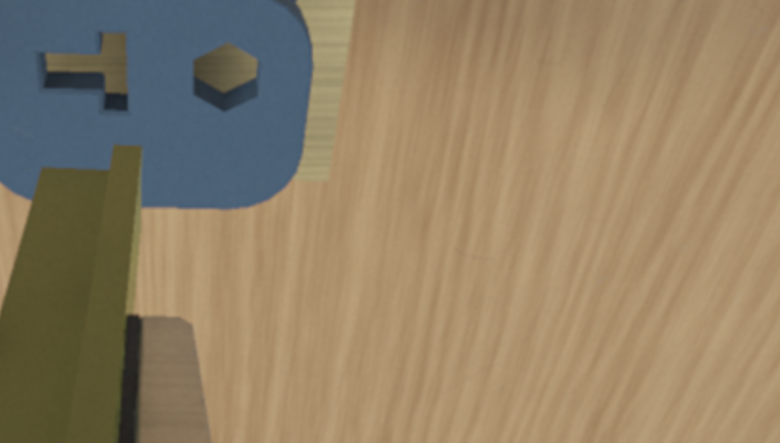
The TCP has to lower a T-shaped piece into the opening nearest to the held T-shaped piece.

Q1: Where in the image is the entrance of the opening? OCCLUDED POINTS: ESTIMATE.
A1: (84, 73)

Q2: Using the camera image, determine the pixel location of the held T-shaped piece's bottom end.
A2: (92, 188)

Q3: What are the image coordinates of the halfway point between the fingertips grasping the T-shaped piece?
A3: (61, 326)

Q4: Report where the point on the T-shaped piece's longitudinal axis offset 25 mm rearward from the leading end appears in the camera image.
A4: (76, 275)

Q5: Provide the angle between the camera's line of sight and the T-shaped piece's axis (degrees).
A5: 29

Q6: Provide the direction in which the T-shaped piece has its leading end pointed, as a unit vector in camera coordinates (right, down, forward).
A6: [-0.03, -0.59, 0.80]

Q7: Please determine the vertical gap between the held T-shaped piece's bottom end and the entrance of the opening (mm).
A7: 36

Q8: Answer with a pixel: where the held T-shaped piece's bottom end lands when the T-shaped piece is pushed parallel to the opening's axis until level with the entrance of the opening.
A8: (107, 78)

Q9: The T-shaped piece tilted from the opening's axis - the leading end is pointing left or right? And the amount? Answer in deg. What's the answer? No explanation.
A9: 1° right

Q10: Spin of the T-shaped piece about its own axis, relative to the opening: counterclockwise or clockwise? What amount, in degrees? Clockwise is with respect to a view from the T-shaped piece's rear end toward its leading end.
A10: 1° clockwise

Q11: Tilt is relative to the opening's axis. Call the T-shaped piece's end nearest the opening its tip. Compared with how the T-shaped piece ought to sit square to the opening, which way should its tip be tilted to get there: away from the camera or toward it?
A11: Toward it
